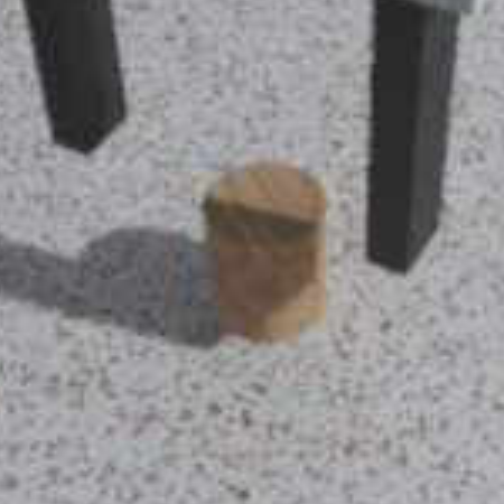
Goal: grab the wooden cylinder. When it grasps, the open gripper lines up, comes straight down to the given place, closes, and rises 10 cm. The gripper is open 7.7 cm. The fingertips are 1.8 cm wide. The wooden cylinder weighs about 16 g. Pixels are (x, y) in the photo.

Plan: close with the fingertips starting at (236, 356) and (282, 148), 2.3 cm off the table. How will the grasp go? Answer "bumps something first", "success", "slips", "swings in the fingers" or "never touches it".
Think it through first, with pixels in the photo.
Way in: clear.
The fingers overlap it by 1.3 cm from their tips.
Width at the pads: 3.0 cm
Once gripped, the pads press on it head-on.
Weight: about 16 g
Center of mass: (266, 253), 0.1 cm horizontally from the middle of where it's gripped
The pads can hold that.
Answer: success
